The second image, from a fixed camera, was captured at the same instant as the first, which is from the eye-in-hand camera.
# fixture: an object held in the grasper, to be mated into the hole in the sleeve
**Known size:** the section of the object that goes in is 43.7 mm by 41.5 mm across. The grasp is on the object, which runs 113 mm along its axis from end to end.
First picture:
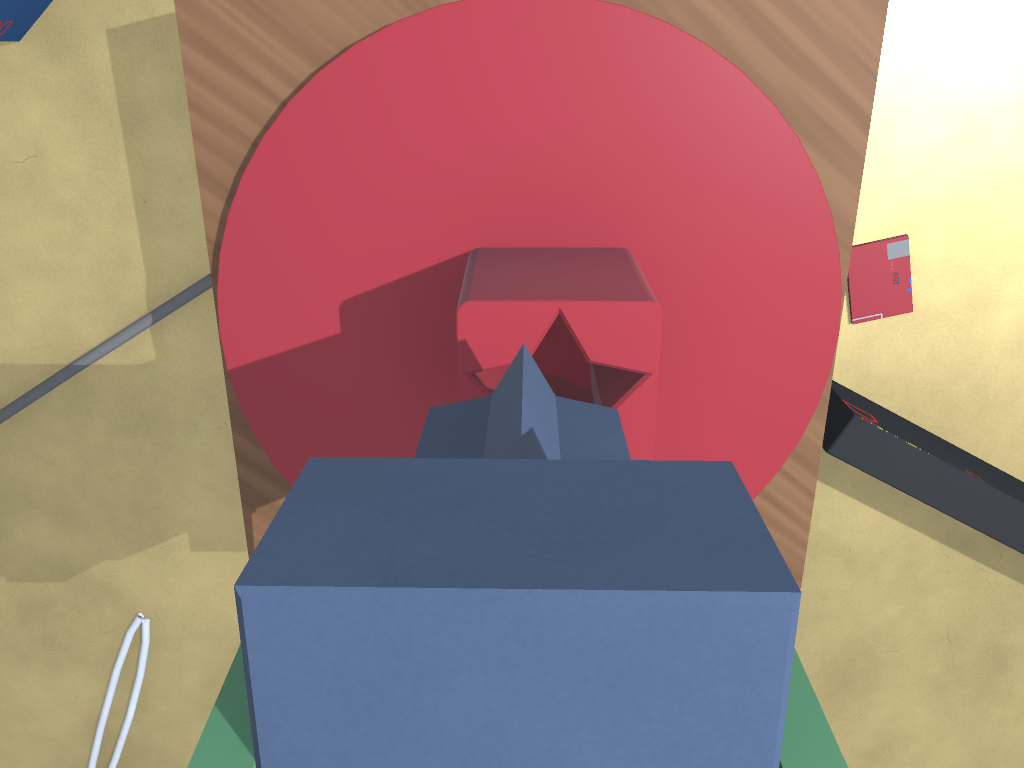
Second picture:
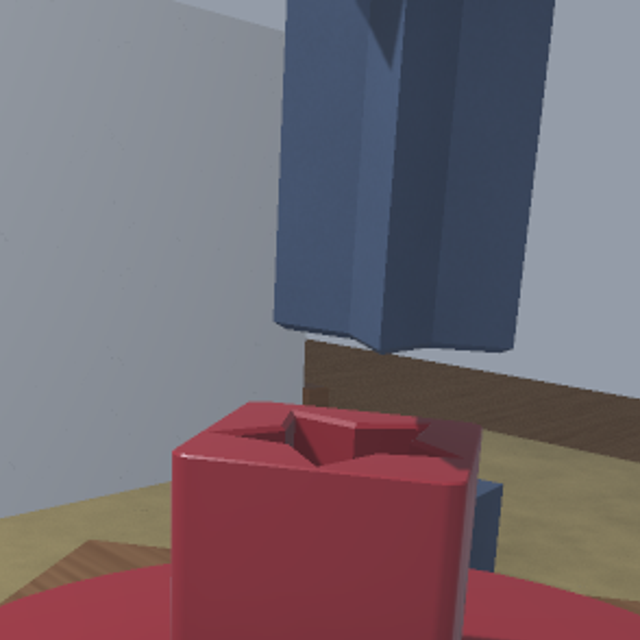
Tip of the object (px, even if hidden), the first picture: (523, 434)
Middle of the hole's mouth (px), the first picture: (557, 401)
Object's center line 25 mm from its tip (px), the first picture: (522, 480)
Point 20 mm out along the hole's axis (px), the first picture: (560, 434)
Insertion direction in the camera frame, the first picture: [0.01, -0.37, 0.93]
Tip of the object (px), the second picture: (397, 335)
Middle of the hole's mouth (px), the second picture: (343, 436)
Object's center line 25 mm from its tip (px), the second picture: (408, 195)
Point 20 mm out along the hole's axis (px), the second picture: (350, 331)
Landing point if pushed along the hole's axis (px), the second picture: (389, 441)
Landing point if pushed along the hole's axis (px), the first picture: (522, 401)
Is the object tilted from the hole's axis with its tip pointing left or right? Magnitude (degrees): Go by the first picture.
0.6° right
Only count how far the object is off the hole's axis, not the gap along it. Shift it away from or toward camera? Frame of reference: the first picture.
Away
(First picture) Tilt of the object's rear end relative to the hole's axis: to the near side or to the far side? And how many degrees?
2.8° to the near side
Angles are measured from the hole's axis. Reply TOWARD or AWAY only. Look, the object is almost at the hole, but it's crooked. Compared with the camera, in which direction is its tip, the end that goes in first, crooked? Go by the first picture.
AWAY
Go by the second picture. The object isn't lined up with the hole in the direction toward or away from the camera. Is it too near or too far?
Too near
